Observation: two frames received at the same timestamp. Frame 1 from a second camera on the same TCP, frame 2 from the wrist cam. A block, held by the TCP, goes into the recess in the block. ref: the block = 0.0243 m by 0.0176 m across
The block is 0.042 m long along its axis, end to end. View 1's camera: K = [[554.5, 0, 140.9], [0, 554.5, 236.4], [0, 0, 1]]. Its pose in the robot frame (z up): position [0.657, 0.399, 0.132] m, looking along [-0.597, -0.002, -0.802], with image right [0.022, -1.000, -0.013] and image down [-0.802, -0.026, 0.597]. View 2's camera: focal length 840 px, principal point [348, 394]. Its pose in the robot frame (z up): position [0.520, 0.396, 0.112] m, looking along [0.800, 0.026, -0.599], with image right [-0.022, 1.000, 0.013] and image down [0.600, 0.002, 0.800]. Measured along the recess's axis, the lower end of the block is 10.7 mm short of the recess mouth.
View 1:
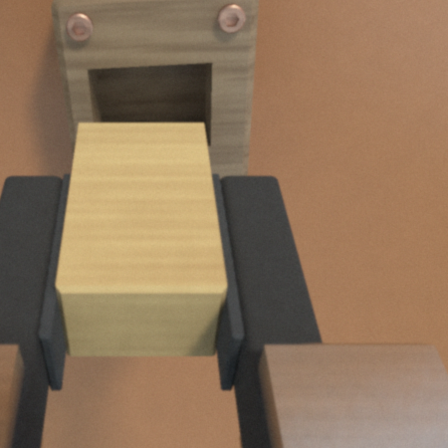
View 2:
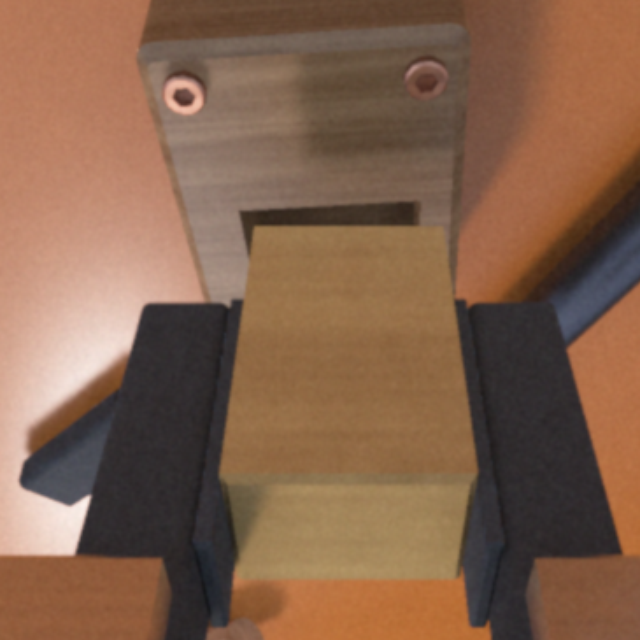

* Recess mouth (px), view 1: [151, 109]
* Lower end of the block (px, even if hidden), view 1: [141, 157]
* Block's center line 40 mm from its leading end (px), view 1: [141, 313]
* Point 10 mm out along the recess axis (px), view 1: [151, 130]
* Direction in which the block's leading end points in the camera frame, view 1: [0.00, -0.71, 0.71]
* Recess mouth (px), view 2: [334, 255]
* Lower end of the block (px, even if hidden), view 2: [348, 278]
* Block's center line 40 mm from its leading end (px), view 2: [348, 515]
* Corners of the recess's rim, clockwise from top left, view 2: [238, 210], [420, 200], [419, 294], [257, 302]
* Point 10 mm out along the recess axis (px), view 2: [334, 304]
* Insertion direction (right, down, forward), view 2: [-0.01, -0.80, 0.60]
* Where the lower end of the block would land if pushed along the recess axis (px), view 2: [347, 225]
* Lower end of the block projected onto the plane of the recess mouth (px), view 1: [142, 134]
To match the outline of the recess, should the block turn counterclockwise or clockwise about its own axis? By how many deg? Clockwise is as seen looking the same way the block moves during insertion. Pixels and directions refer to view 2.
Counterclockwise, 3°
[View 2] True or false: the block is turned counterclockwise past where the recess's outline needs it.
False
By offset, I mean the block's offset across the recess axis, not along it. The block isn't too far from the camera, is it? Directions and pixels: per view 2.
No, it isn't.
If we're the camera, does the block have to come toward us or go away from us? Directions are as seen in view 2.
away from us
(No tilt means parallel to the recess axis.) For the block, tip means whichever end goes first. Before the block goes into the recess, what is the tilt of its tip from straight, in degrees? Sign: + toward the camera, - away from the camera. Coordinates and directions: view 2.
-8°
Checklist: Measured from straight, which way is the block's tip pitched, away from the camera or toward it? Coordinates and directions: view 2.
The tip is pitched 8° away from the camera.
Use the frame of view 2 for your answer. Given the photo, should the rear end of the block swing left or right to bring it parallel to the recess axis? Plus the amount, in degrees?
Right, 1°
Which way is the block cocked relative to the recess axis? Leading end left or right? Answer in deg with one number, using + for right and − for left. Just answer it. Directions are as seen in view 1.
-1
